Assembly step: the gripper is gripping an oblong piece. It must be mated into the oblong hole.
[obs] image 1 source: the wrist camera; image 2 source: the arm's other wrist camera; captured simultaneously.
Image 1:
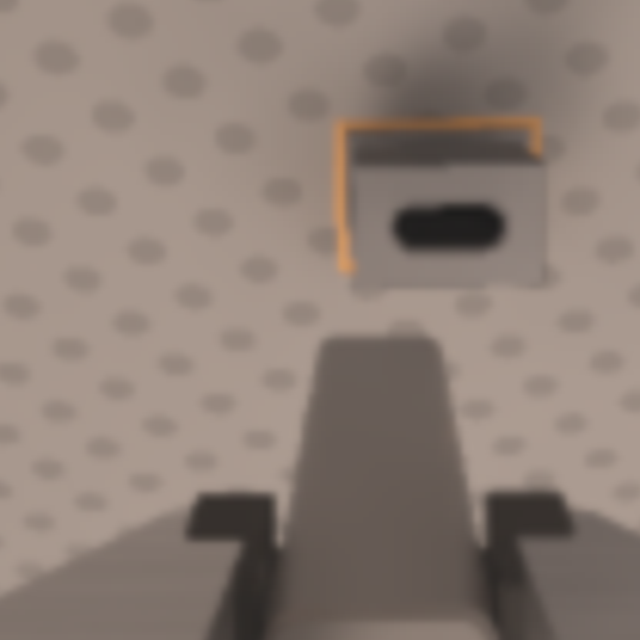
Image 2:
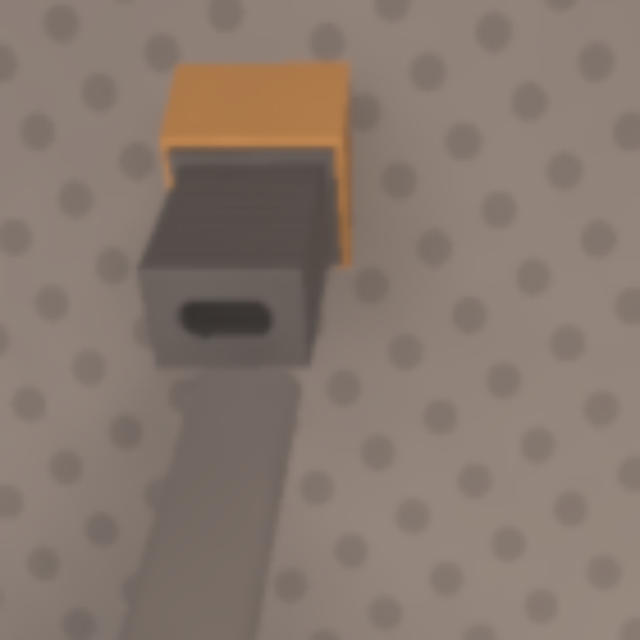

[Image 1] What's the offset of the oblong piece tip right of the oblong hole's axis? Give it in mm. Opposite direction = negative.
-10
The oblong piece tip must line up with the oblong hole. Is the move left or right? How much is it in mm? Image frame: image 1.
right, 10 mm
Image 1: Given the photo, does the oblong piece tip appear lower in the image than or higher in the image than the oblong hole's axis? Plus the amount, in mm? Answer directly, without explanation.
lower, 11 mm
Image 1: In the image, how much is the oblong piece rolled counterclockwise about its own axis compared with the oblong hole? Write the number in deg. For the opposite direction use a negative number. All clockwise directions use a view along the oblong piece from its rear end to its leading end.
-1
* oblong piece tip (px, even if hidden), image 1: [380, 356]
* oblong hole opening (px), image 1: [449, 227]
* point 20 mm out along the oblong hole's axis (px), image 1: [456, 247]
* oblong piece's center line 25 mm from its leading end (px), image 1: [380, 406]
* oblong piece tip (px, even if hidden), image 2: [248, 384]
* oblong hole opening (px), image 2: [225, 321]
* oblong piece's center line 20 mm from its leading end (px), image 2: [228, 468]
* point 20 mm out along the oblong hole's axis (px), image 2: [207, 386]
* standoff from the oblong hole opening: 37 mm
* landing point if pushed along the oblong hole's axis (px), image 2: [278, 260]
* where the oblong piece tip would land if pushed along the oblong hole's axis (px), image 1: [379, 302]
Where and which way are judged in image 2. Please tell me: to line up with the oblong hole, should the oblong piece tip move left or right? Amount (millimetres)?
left, 6 mm
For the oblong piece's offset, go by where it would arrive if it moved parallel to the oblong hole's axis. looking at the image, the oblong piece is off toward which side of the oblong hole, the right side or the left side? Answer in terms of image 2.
the right side
